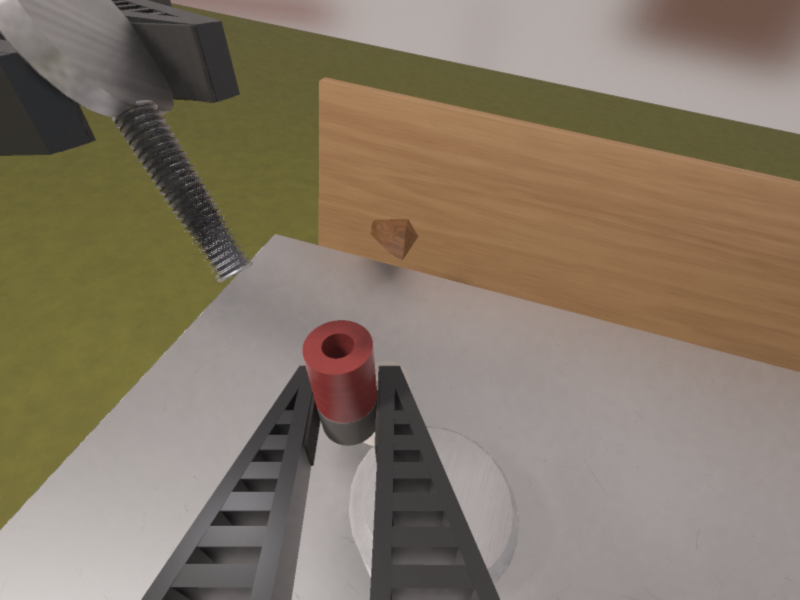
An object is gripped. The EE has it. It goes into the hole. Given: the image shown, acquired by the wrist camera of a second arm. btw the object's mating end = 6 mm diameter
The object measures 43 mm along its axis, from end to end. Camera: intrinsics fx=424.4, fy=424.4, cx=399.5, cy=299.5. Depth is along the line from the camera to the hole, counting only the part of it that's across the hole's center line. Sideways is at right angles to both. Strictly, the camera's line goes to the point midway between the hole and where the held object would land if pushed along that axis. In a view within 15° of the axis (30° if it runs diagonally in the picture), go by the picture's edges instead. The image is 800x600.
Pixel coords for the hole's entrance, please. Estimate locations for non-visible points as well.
(337, 345)

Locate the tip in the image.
(236, 273)

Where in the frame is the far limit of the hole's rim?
(333, 334)

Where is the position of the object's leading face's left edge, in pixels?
(218, 282)

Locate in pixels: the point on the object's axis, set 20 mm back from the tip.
(155, 144)

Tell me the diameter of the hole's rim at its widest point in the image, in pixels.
33

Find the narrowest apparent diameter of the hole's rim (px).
25

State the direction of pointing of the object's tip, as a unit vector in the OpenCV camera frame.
[0.44, 0.85, 0.28]

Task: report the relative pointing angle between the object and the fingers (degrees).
59

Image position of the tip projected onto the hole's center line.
(318, 236)

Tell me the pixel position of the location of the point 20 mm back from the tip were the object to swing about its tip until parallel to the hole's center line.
(188, 141)

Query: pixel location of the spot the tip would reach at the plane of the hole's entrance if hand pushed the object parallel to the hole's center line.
(276, 381)

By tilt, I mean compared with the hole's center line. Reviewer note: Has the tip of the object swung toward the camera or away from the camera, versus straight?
The tip has swung 32° toward the camera.

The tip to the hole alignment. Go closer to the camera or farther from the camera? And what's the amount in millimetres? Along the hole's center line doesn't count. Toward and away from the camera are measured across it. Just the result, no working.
5 mm farther

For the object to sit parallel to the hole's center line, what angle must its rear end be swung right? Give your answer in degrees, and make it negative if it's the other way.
16

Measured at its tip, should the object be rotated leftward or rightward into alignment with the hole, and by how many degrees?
Leftward, 16°
